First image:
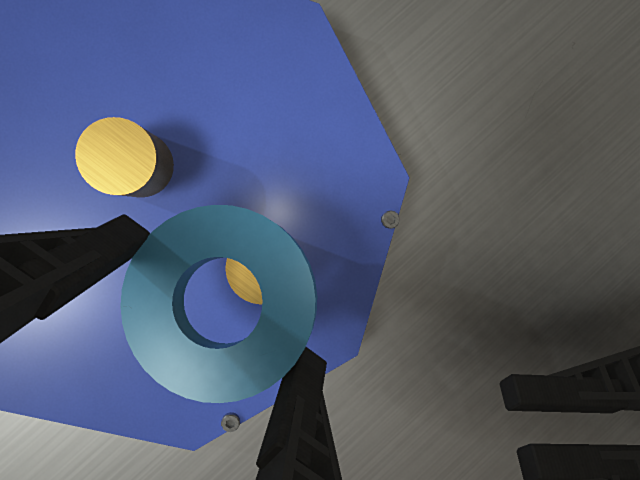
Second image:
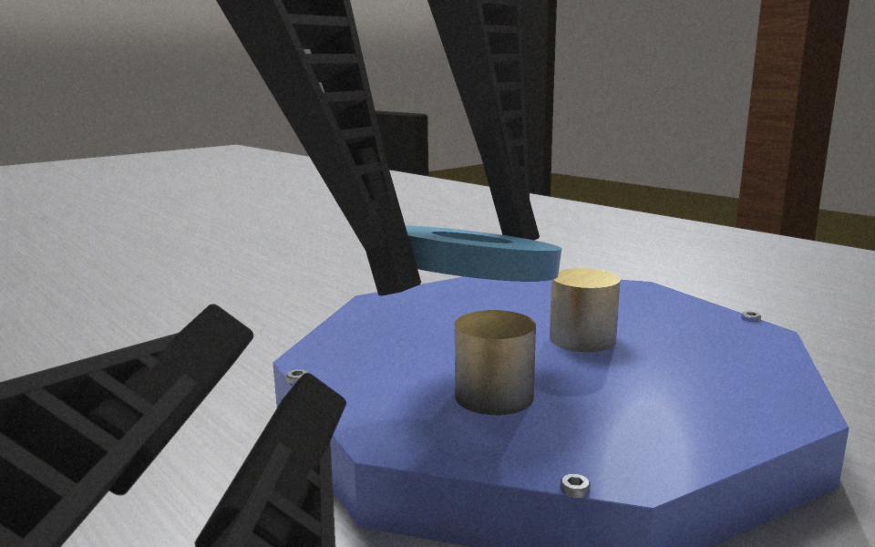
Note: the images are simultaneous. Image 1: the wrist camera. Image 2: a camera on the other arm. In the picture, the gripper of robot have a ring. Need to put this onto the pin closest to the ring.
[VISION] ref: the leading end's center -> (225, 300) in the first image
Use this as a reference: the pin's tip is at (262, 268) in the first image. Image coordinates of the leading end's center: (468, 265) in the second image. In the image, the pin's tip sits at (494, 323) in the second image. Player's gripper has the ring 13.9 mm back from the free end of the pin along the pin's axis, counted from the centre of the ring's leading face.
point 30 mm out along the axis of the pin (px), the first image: (258, 284)
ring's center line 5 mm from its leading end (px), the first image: (220, 301)
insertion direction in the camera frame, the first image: [-0.11, -0.07, 0.99]
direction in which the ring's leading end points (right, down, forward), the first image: [0.04, 0.06, 1.00]
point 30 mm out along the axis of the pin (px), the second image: (496, 215)
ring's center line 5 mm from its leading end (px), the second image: (471, 247)
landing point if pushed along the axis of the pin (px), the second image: (468, 312)
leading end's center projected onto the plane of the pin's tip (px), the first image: (231, 290)

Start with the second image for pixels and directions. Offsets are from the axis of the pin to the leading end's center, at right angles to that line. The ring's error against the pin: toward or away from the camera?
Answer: Away

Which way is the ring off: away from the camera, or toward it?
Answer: away

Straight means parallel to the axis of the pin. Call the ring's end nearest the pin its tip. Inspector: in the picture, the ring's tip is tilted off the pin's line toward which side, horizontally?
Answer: Left

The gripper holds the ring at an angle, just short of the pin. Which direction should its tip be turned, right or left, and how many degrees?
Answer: Right, 7 degrees

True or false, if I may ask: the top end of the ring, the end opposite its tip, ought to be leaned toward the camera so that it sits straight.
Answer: True

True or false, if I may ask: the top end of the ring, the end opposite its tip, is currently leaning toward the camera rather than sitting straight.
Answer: False

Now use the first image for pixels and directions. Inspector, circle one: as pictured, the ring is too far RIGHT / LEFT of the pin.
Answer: Left

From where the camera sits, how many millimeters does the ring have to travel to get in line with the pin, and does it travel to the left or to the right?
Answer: 9 mm, to the right
